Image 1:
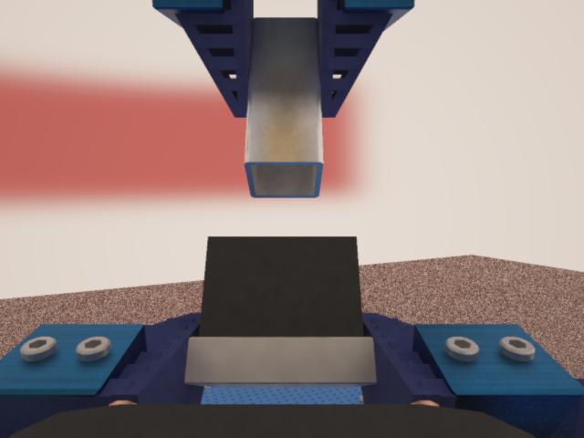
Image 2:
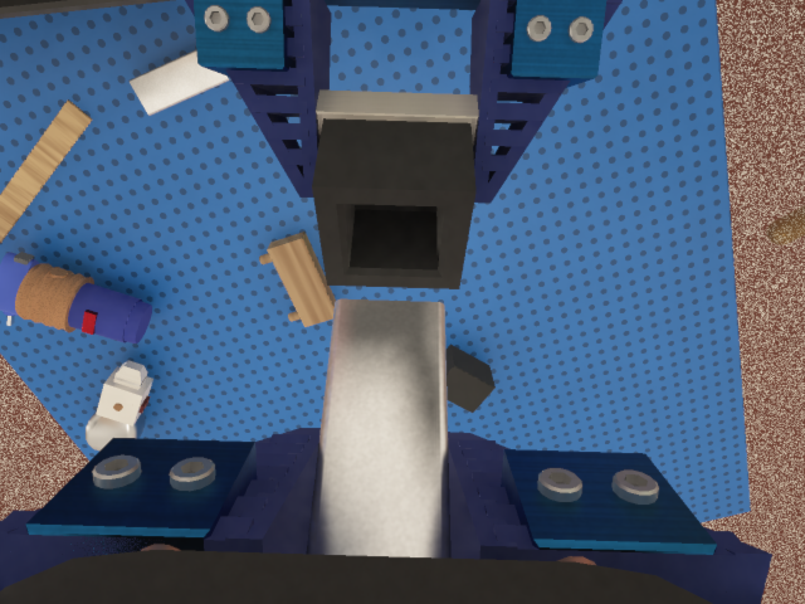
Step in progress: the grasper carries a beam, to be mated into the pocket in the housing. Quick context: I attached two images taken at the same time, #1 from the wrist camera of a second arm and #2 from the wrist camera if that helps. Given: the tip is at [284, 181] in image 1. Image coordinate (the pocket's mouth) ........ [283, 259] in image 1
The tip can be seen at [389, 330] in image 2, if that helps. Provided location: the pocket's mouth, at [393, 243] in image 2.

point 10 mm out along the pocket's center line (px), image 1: [284, 222]
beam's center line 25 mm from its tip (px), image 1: [285, 107]
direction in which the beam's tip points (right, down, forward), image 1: [0.00, 0.92, -0.40]
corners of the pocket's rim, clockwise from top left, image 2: [342, 208], [444, 211], [437, 274], [348, 271]
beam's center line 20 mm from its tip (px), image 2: [385, 427]
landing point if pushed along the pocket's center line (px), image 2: [393, 243]
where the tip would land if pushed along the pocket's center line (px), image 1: [283, 259]
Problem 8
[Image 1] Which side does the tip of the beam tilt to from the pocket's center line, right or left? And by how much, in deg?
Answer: 0.0°
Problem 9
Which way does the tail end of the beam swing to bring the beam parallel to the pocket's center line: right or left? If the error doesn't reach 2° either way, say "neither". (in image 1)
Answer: neither
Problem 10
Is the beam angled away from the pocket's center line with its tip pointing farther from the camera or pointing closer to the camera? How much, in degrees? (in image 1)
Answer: 0.0°
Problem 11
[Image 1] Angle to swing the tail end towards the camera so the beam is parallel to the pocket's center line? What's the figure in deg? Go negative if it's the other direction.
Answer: 0.0
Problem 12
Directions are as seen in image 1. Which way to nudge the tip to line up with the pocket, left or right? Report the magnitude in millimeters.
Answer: 0.0 mm
